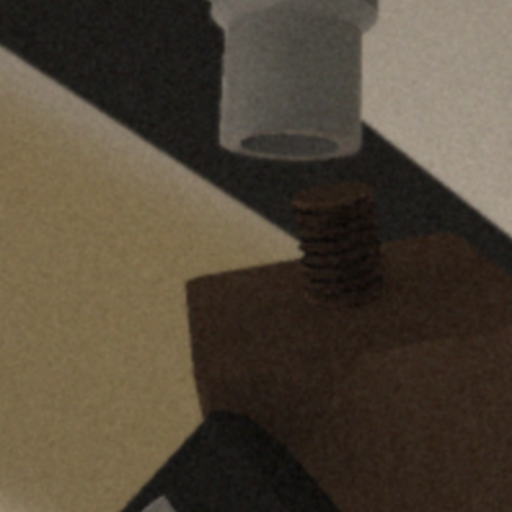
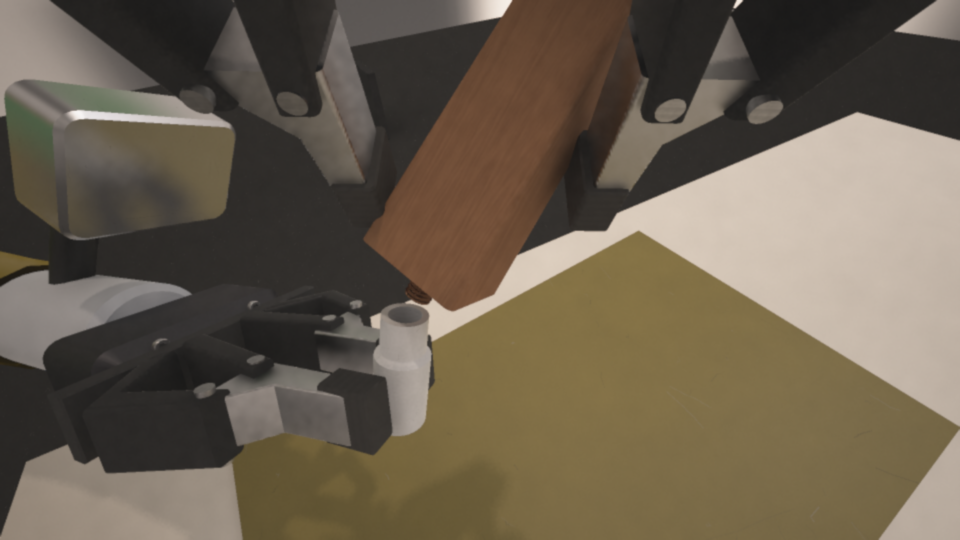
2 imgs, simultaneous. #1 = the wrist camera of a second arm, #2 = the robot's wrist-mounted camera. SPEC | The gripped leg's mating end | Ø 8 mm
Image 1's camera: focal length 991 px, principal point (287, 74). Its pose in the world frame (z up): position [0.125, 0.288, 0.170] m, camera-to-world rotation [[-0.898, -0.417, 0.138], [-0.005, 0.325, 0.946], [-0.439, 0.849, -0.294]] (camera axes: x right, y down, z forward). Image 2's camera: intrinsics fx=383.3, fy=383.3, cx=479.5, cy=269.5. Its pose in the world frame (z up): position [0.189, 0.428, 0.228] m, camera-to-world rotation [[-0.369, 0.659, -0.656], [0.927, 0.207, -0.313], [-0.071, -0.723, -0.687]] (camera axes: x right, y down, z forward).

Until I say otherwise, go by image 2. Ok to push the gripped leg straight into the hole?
No. Tilt the gripped leg's rear end 24.1° to the left, pivoting on its tip. Shift the gripped leg 3.0 mm to the left and 3.0 mm toward the viewer. Then guide it straight in.
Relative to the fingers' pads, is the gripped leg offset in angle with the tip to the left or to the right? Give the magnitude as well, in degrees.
Left, 30.3°
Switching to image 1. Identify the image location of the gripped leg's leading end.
(332, 191)
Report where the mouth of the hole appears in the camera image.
(290, 145)
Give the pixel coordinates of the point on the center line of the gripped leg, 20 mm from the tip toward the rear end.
(360, 396)
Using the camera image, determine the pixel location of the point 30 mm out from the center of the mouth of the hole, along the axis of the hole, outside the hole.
(277, 490)
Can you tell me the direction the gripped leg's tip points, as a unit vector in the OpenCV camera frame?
[-0.14, -0.99, -0.09]
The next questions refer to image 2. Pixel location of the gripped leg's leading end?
(417, 296)
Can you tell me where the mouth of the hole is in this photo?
(405, 314)
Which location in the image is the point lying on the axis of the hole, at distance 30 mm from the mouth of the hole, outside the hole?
(411, 207)
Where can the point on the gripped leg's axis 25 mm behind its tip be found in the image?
(462, 222)
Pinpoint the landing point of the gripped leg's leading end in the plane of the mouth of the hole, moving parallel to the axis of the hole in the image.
(416, 309)
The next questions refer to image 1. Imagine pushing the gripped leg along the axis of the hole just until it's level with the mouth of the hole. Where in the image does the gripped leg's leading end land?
(333, 149)
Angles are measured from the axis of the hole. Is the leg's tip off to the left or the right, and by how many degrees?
The left, 9.6°
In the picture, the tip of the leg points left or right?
left
